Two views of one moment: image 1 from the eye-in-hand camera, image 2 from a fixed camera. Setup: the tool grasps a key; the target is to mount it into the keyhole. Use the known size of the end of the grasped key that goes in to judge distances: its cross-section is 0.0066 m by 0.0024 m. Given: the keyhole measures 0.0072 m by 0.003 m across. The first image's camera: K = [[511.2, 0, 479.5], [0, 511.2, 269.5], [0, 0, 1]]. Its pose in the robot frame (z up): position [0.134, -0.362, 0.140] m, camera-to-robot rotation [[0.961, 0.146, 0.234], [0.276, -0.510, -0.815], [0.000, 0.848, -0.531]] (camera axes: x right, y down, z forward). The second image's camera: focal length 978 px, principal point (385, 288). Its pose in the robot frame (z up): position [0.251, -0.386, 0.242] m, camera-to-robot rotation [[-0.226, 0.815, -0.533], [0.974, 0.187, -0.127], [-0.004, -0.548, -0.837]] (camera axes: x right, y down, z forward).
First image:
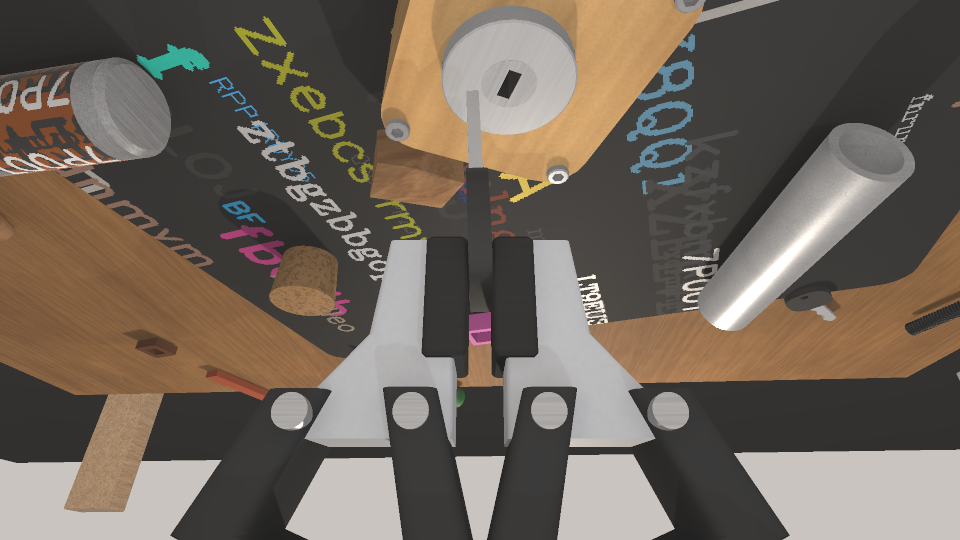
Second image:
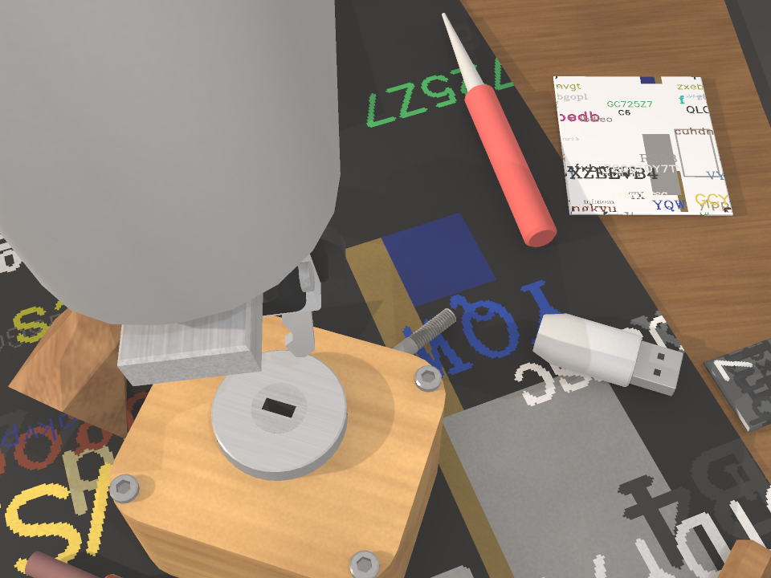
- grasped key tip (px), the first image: (472, 94)
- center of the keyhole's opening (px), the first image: (509, 84)
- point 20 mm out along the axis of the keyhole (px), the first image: (512, 149)
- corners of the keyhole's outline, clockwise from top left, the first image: (509, 69), (522, 73), (508, 98), (496, 95)
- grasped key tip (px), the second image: (300, 352)
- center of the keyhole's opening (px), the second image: (278, 407)
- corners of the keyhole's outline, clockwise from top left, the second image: (266, 397), (296, 406), (291, 418), (261, 409)
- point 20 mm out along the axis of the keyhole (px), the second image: (269, 364)
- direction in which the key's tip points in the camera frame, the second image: [-0.01, 0.52, 0.86]
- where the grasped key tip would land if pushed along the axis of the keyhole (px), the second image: (304, 374)
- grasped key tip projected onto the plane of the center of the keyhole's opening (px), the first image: (472, 62)
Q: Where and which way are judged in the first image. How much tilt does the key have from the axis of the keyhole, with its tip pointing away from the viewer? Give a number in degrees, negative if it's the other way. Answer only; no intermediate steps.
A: 1
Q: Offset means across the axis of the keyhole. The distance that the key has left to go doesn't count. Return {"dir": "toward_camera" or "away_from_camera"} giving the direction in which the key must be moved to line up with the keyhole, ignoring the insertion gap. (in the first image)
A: {"dir": "away_from_camera"}
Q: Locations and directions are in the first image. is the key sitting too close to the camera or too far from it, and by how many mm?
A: too close to the camera, 6.0 mm
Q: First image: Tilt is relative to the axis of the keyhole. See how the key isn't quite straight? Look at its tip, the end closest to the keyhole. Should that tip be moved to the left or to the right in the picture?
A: Right
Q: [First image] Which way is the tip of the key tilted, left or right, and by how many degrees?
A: Left, 2 degrees
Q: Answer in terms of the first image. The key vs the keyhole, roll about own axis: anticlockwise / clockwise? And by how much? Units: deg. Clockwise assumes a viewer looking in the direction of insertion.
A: 21° anticlockwise
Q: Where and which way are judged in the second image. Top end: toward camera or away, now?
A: toward
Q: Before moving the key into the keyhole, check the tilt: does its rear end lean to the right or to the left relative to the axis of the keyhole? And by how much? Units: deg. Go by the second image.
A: 0°
